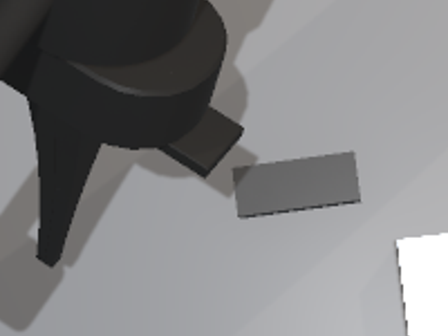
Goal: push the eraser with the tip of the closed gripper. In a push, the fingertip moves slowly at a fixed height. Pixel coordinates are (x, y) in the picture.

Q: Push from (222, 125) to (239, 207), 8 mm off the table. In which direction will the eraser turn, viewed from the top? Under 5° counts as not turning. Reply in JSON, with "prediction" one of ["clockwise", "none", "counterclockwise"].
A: {"prediction": "counterclockwise"}
